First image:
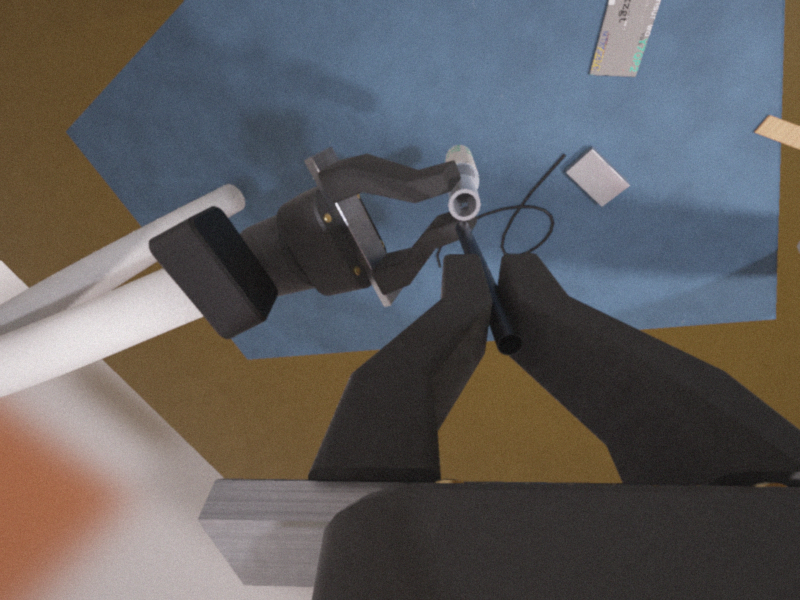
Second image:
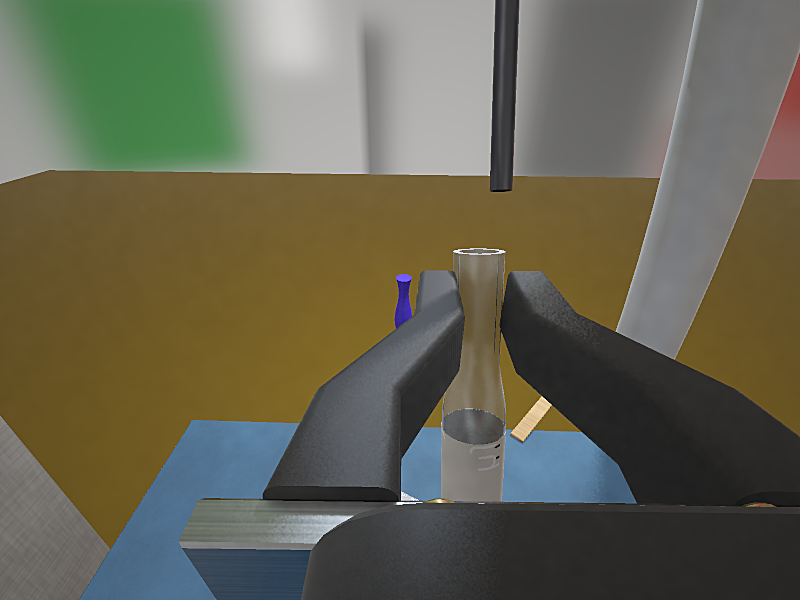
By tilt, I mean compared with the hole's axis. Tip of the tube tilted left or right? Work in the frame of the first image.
Left

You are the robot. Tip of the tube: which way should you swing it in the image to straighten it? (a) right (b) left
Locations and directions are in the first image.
a

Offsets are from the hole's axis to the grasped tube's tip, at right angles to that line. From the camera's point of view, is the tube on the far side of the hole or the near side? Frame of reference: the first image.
The far side

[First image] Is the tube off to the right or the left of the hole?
It's off to the left.

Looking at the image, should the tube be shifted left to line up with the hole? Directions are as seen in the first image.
No

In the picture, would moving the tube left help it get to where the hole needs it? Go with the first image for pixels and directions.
No
